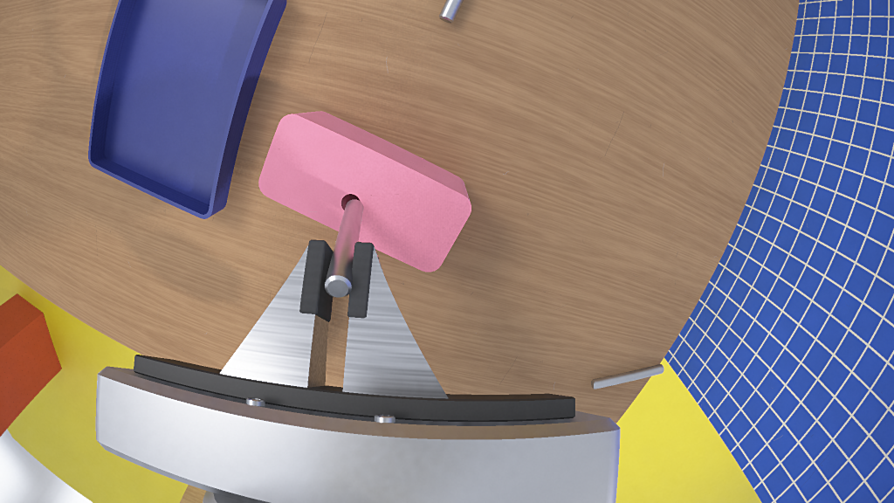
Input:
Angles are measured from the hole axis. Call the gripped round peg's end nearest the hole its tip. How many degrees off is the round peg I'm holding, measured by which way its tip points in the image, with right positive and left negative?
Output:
-7°

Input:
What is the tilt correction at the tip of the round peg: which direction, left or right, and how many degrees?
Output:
Right, 7°

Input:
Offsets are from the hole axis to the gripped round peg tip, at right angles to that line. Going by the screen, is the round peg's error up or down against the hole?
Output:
The error is down on the screen.

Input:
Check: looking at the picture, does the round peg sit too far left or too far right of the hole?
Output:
Too far right

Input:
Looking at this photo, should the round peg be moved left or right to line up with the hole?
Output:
It should be moved left.

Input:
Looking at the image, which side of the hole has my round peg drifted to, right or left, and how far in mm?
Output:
Right, 1.7 mm

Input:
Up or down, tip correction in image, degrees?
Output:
Down 6°

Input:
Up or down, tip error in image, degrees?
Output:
Up 6°

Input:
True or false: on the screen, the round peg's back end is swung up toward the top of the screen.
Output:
False
